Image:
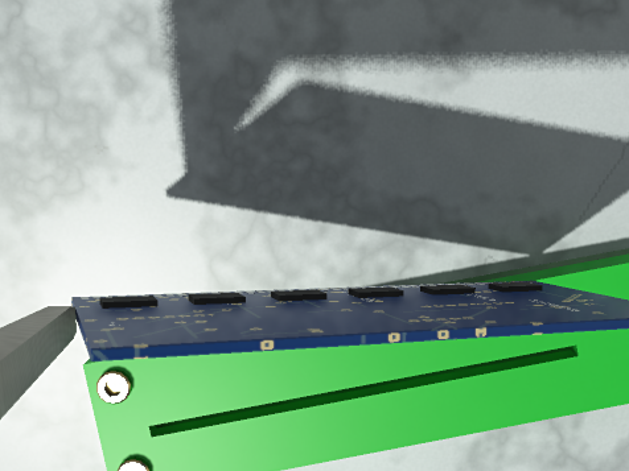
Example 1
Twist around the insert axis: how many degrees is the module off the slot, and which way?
11°, clockwise
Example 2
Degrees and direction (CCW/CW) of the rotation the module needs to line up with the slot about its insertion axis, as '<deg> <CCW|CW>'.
11 CCW
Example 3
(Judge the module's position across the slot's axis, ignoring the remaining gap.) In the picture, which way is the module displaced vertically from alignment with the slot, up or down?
Up
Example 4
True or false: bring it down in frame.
True
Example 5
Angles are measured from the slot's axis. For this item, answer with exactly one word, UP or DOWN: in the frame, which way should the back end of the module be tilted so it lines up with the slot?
DOWN
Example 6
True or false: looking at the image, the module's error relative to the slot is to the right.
False
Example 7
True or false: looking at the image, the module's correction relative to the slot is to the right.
True
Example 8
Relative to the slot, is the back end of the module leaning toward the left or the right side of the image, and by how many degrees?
Toward the right side, 18 degrees
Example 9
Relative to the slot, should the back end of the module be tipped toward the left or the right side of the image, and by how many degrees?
Toward the left side, 18 degrees
